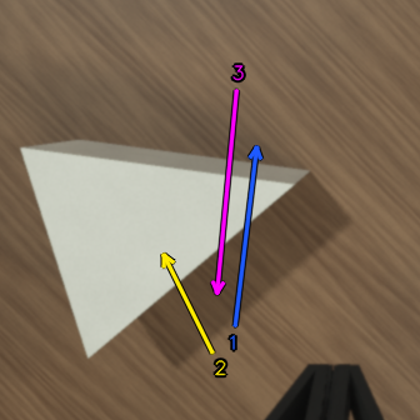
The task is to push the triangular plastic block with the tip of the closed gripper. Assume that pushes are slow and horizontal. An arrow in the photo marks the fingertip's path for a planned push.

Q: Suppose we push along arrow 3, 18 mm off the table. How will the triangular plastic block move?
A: It slides, and turns clockwise by about 65° (seen from above).
